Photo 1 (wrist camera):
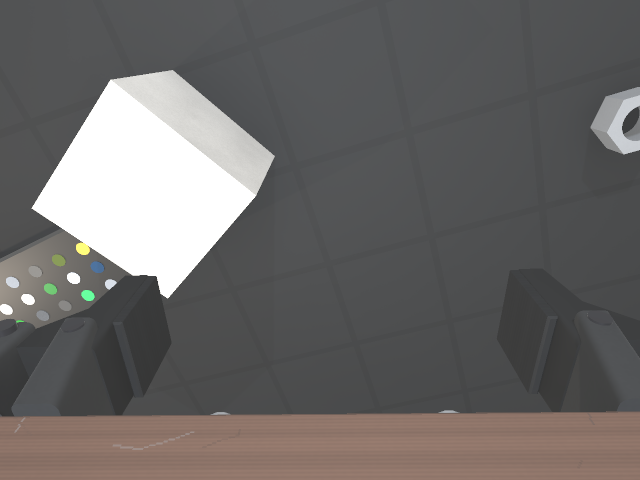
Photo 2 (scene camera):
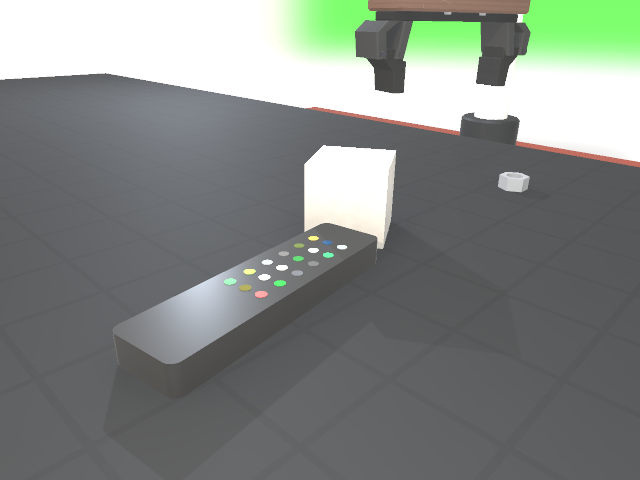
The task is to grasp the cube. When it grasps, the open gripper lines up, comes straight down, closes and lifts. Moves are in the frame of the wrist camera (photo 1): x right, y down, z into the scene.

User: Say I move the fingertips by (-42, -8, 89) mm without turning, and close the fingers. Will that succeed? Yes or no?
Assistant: No

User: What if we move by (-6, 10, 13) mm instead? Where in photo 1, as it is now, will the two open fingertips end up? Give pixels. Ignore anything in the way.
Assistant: (160, 333) and (462, 329)

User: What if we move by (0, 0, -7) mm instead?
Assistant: (155, 314) and (513, 309)

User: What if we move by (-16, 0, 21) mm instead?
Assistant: (141, 299) and (426, 295)

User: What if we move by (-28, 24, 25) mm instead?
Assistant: (112, 366) and (388, 363)
